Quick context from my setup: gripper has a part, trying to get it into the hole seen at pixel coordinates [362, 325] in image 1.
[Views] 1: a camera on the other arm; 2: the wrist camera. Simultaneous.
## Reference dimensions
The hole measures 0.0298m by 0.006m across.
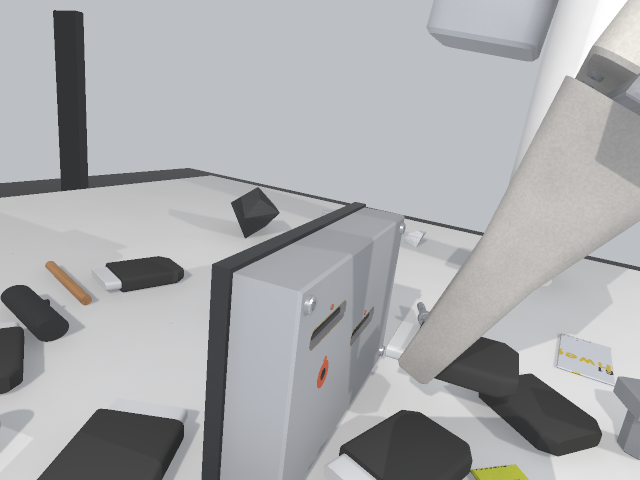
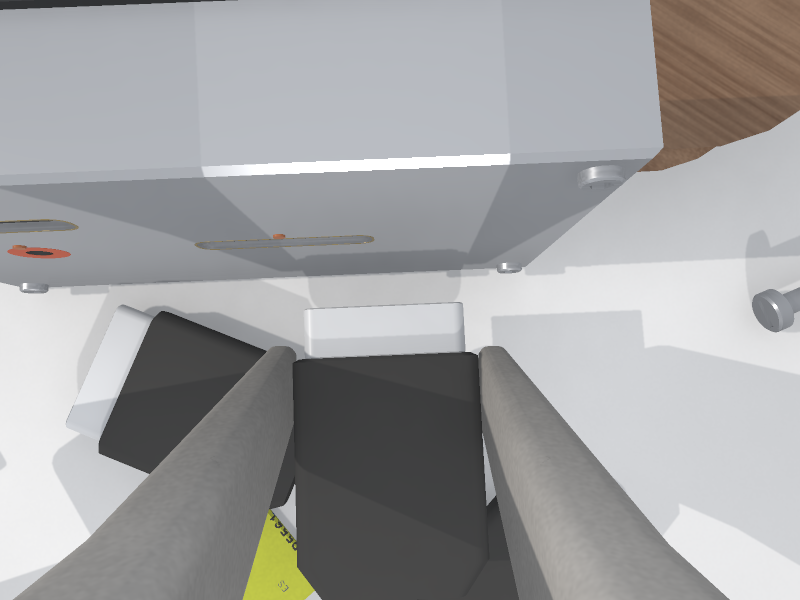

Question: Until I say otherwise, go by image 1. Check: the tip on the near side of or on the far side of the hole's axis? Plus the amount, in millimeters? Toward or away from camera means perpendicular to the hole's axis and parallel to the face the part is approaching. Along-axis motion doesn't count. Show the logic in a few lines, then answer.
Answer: Image 1: tip at (394, 337), hole at (362, 325)
Image 2: tip at (383, 306), hole at (285, 242)
Let g be the gap along the axis, d the offset away from image 1's camera, and s the offset downward in image 1
s ≈ 1.2 mm
In image 1 it looks 14.7 mm out along the axis: 0.97 g + 0.22 d = 14.7
In image 2 it looks 17.6 mm across the axis (right is positive): 0.96 d - 0.29 s = 17.6
Solving: g = 10.9 mm, d = 18.7 mm
So: Far side, 18.7 mm
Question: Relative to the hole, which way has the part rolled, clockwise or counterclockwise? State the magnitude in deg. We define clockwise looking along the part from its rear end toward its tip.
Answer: 0°
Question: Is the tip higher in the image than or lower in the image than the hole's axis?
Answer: Lower
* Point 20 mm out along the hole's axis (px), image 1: (410, 339)
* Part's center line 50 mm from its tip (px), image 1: (514, 372)
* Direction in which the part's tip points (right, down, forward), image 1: [-0.91, -0.21, 0.35]
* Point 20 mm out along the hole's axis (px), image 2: (288, 359)
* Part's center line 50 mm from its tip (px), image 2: (394, 588)
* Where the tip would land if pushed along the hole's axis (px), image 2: (381, 249)
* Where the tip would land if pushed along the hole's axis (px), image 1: (370, 330)
